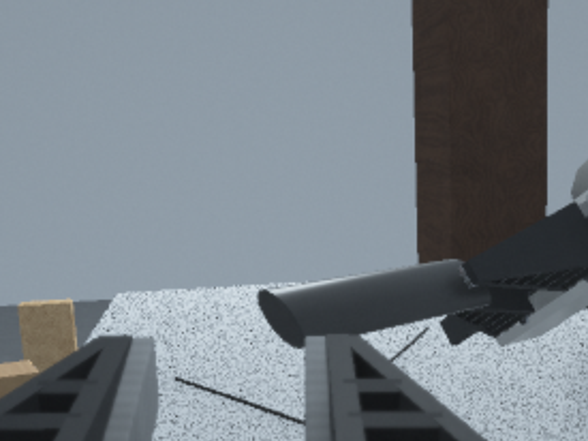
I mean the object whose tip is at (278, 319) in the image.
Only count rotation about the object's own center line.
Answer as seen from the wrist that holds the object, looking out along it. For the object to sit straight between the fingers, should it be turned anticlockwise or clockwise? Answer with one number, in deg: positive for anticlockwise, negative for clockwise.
15
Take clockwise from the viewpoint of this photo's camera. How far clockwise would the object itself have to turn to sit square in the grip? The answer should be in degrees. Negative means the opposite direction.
15
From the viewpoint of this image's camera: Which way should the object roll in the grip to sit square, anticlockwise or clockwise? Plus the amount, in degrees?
15 degrees clockwise
